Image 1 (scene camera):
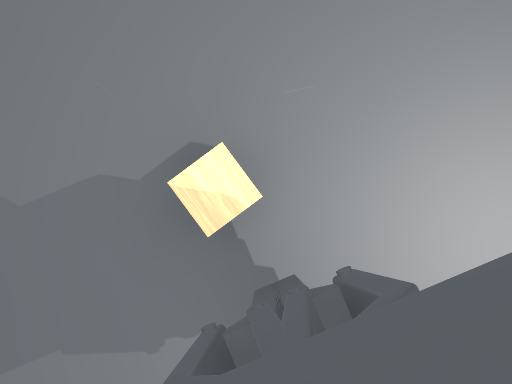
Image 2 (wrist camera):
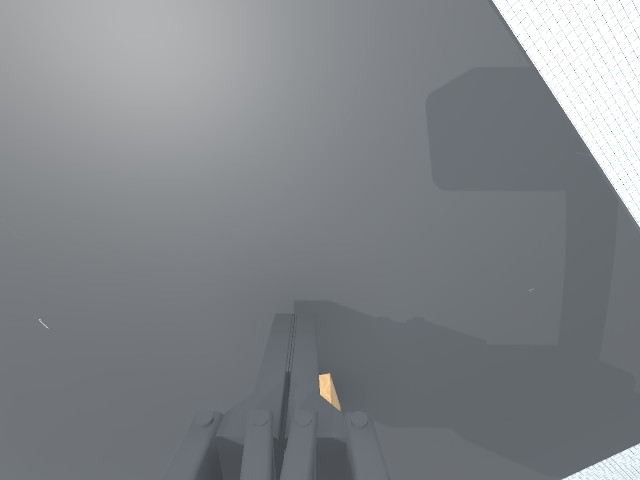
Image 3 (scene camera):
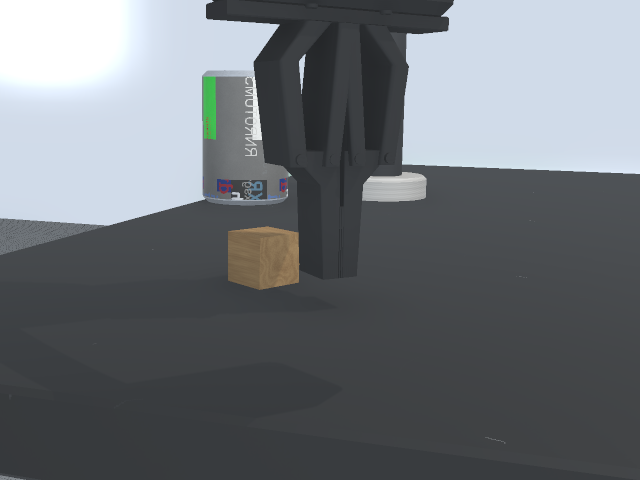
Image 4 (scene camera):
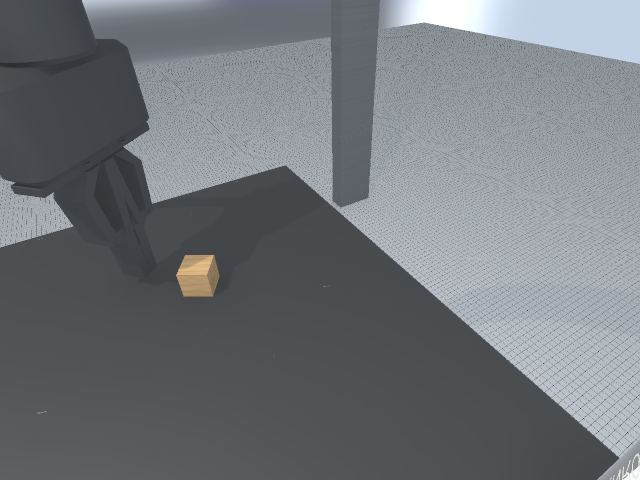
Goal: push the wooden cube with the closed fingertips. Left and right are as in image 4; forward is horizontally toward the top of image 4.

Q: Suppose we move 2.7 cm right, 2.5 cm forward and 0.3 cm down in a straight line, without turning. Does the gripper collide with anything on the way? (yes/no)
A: no
